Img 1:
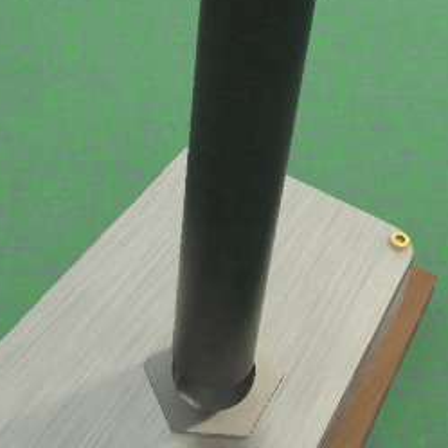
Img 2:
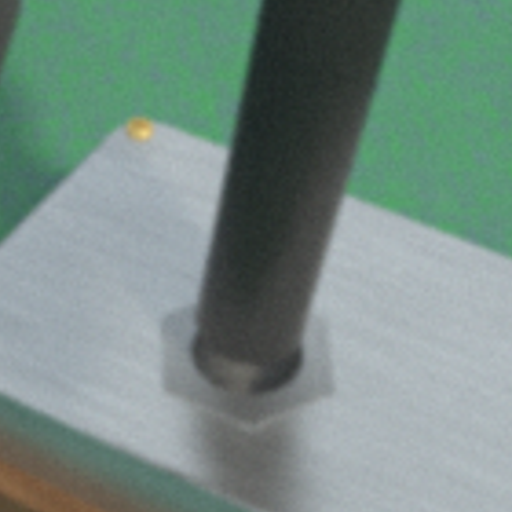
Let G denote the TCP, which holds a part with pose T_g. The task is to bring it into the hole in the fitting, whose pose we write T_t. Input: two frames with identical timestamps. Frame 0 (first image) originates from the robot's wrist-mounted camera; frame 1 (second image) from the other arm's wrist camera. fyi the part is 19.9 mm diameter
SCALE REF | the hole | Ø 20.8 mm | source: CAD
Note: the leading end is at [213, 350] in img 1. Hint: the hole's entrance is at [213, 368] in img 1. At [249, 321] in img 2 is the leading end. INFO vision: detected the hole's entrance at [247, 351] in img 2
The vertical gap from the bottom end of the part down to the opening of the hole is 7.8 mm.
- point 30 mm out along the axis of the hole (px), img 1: [214, 295]
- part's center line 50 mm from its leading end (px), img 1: [232, 196]
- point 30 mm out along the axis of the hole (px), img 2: [258, 230]
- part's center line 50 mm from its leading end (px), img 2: [301, 115]
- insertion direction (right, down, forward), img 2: [-0.05, 0.75, 0.65]
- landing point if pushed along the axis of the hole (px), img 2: [247, 350]
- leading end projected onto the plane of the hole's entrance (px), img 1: [212, 368]
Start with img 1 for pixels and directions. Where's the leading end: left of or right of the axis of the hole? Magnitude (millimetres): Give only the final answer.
left, 0.2 mm
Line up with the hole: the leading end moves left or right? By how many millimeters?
right, 0.2 mm
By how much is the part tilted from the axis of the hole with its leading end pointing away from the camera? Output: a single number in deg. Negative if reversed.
-5
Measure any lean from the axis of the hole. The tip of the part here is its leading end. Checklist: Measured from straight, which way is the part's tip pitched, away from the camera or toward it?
The tip is pitched 5° toward the camera.
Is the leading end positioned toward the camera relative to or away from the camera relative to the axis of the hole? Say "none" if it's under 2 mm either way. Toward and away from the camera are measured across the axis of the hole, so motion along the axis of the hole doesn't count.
none
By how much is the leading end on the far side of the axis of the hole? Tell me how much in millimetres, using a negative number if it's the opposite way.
0.0
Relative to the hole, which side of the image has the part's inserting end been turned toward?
Left
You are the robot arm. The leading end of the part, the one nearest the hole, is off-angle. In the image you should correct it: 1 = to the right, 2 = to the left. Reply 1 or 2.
1
